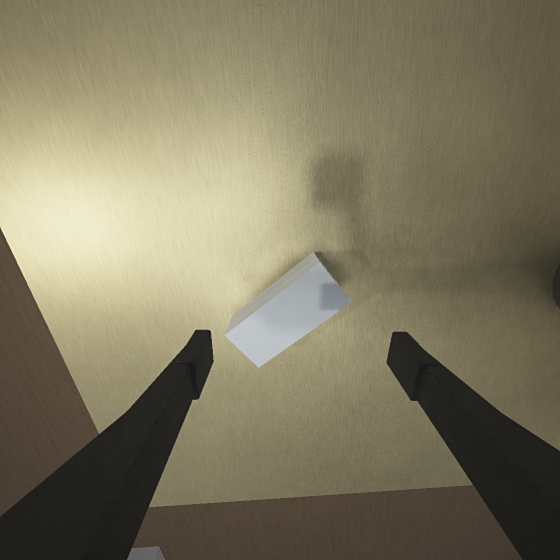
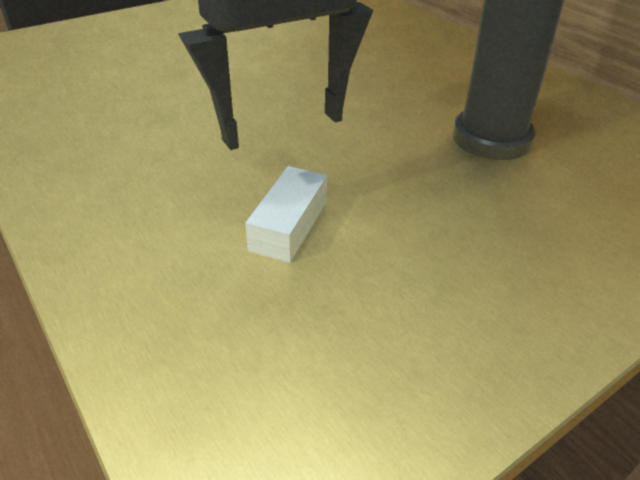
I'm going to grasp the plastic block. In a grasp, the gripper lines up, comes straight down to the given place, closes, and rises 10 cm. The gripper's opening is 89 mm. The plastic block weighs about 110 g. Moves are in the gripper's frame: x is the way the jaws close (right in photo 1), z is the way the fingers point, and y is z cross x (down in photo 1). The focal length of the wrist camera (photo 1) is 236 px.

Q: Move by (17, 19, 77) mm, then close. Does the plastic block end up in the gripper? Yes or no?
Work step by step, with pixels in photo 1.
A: Open fingertips: (259, 311) and (365, 312)
Their height above the table: 15 mm
Way in: a finger hits the plastic block at (256, 310).
Answer: No

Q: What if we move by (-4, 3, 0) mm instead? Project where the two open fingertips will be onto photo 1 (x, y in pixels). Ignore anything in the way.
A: (204, 351) and (379, 352)

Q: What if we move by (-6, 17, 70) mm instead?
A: (230, 312) and (340, 313)

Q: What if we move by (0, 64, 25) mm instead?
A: (229, 403) and (357, 404)

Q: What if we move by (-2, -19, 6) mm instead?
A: (208, 306) and (386, 308)
